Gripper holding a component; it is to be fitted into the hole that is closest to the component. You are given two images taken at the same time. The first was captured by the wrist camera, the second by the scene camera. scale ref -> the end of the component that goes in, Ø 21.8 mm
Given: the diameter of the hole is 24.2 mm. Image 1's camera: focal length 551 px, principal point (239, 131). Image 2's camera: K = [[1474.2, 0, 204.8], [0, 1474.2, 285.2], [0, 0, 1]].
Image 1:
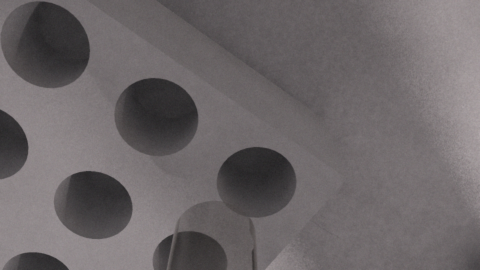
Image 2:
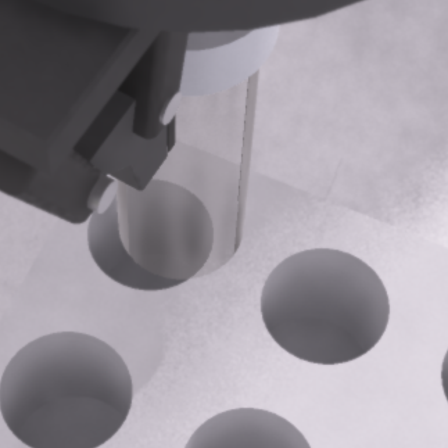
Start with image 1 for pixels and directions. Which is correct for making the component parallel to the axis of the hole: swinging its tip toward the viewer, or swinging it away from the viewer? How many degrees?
0 degrees
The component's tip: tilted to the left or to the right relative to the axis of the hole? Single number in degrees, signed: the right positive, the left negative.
0
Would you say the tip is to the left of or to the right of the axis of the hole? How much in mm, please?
11.6 mm left
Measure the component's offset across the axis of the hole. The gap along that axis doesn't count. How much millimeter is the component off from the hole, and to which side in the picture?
11.6 mm to the left
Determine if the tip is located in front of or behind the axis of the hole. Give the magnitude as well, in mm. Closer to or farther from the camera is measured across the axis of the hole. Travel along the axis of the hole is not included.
3.5 mm behind
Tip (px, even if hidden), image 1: (215, 234)
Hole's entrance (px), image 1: (256, 183)
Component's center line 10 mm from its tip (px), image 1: (213, 256)
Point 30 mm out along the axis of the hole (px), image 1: (259, 239)
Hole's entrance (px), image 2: (150, 233)
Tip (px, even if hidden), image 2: (181, 226)
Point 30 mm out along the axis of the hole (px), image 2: (148, 150)
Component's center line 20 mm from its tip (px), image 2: (182, 166)
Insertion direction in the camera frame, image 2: [-0.02, 0.45, 0.89]
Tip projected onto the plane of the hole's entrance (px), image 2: (180, 284)
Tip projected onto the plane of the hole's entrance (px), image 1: (218, 193)
